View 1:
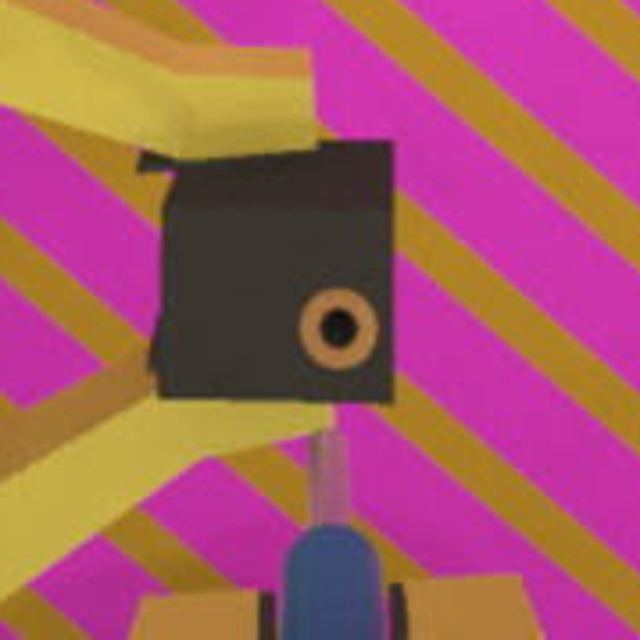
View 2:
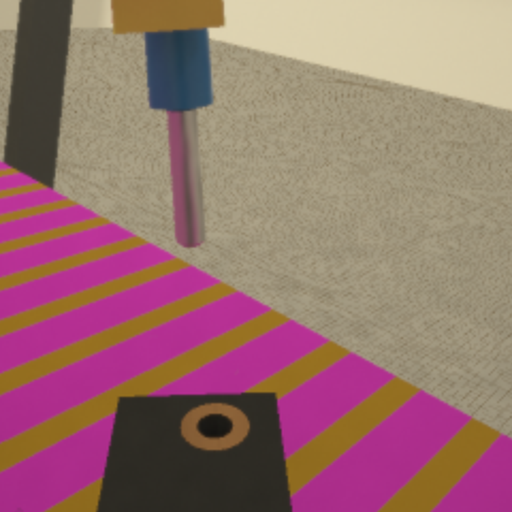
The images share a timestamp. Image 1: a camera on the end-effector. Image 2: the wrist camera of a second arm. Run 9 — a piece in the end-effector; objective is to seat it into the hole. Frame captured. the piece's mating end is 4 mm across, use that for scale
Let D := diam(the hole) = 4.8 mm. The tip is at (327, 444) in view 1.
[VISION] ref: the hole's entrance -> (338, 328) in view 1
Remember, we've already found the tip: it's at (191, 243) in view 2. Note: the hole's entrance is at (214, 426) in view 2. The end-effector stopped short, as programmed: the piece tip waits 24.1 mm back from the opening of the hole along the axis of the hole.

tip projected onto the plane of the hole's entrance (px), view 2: (203, 426)
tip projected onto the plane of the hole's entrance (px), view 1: (338, 314)
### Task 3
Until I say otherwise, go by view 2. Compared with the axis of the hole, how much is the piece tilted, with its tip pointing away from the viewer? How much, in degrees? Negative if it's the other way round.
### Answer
-4
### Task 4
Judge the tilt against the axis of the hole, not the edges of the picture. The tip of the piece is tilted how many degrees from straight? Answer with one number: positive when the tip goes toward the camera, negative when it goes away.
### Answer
+4°
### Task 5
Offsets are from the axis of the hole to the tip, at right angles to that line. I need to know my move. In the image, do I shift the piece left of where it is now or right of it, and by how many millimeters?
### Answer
Right of it, 1.5 mm
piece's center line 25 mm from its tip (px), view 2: (177, 50)
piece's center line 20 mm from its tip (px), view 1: (331, 595)
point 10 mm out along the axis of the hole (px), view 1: (334, 377)
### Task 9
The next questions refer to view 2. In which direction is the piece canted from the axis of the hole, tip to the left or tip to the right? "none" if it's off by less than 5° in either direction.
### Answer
none
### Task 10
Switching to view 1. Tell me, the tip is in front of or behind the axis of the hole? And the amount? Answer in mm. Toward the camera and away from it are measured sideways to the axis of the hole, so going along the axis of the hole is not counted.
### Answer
in front, 1.5 mm
